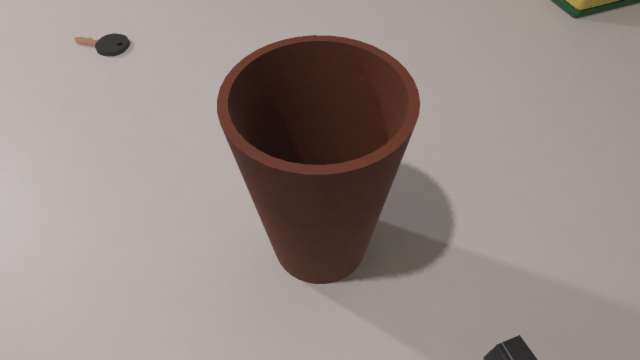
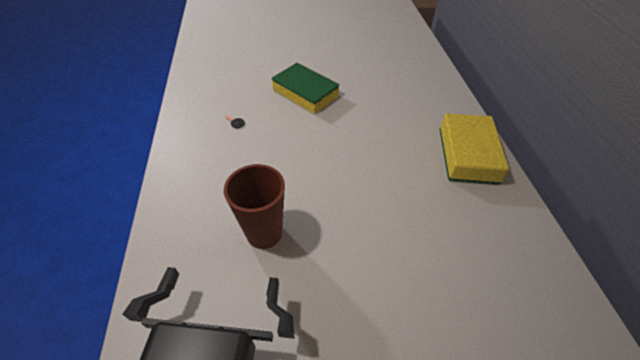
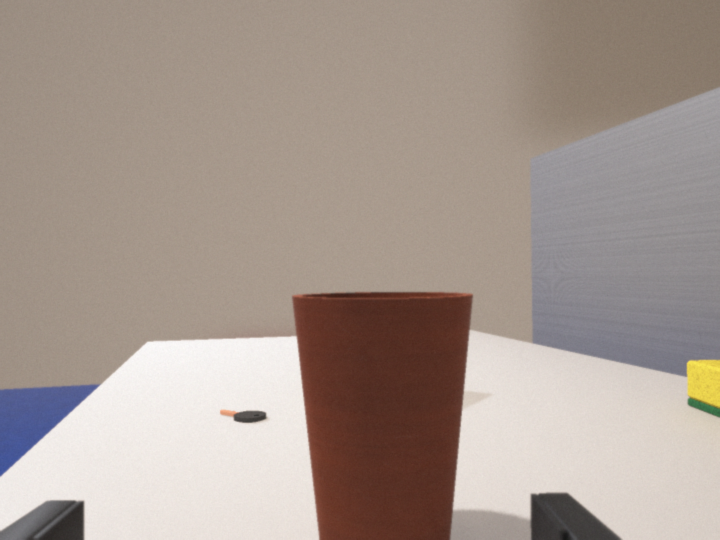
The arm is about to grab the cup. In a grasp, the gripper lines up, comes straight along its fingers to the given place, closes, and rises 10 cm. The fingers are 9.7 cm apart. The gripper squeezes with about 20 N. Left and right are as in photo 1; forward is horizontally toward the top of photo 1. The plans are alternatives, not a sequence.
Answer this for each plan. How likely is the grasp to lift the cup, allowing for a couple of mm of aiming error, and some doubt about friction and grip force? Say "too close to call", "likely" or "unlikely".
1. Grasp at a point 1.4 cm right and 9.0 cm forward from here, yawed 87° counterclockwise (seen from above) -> unlikely
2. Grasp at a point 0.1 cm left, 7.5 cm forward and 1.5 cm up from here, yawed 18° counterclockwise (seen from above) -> too close to call
